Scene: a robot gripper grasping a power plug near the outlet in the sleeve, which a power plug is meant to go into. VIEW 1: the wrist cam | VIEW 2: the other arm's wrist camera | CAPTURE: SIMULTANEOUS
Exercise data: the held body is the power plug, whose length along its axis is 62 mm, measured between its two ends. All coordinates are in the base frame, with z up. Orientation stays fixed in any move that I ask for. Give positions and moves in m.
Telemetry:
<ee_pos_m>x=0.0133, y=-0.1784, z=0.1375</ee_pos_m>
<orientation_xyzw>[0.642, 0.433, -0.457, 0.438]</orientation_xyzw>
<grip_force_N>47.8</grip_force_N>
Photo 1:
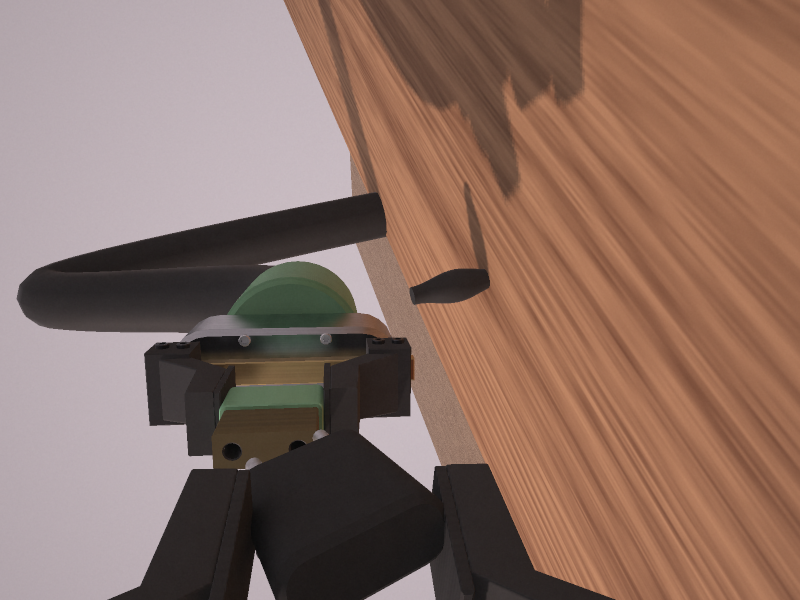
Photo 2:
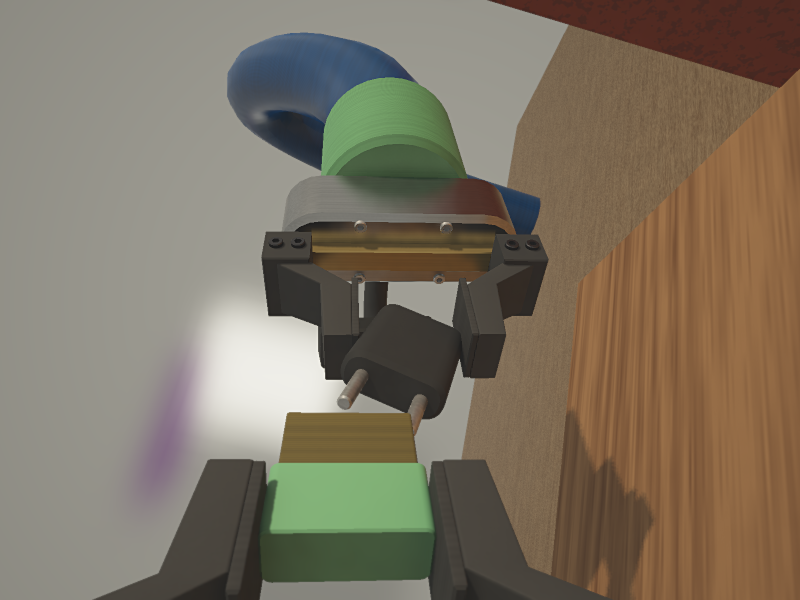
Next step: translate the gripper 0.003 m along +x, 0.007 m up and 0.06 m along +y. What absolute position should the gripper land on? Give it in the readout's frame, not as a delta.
x=0.0163, y=-0.1184, z=0.1445
